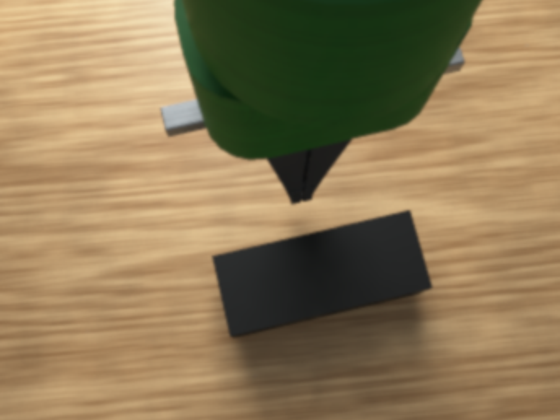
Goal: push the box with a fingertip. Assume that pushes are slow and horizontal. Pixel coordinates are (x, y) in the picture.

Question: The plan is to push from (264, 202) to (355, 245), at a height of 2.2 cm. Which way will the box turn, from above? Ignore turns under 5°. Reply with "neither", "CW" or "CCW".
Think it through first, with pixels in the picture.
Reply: In the picture, it goes mostly right.
The center of mass is at (319, 276).
The push's line passes above the center of mass.
Pushing right, above the center of mass, turns it clockwise.
Answer: CW
